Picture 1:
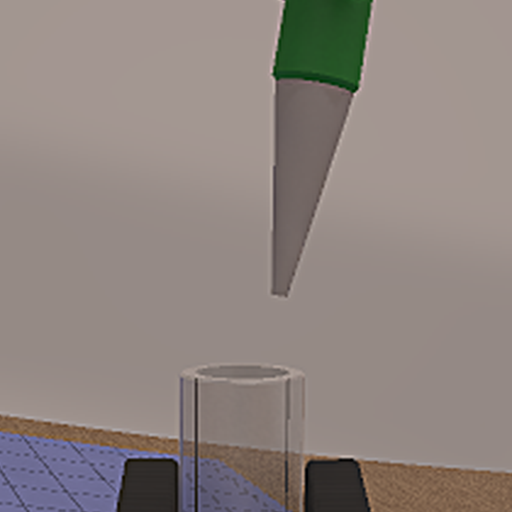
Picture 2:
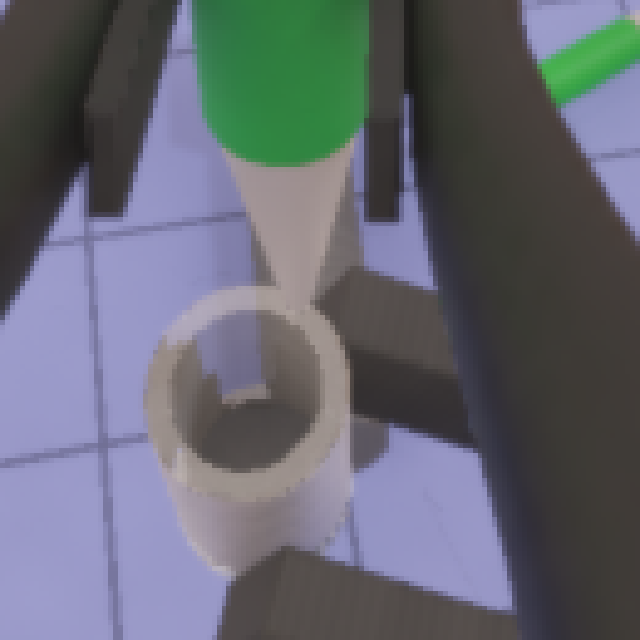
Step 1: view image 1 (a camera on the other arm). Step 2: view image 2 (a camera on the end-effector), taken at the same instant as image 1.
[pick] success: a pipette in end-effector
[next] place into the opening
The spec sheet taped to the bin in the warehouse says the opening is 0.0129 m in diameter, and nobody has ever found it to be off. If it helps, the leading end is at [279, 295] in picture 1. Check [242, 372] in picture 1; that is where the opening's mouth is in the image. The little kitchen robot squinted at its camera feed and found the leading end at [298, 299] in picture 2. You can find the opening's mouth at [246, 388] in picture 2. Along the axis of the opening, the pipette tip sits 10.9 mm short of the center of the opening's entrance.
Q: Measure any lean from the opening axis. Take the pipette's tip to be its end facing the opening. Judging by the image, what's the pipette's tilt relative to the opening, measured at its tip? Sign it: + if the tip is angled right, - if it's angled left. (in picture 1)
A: -9°
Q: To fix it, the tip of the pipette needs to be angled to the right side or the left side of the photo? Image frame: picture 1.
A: It needs to be angled to the right side.
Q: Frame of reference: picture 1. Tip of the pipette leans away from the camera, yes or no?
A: No
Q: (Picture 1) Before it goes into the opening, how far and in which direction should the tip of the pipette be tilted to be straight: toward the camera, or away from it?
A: 3° away from the camera
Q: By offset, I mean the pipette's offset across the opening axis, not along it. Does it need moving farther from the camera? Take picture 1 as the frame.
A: Yes.
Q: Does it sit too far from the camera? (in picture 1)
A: No.
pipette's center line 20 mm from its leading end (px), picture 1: [304, 149]
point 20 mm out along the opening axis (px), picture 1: [243, 227]
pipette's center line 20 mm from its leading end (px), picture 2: [290, 164]
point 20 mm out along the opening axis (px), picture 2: [233, 313]
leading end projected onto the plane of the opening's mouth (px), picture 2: [301, 340]
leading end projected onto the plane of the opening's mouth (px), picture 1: [278, 375]
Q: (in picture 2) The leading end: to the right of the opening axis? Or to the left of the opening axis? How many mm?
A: 5.1 mm right
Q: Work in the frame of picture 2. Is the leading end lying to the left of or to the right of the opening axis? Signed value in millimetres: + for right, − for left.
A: 5.1
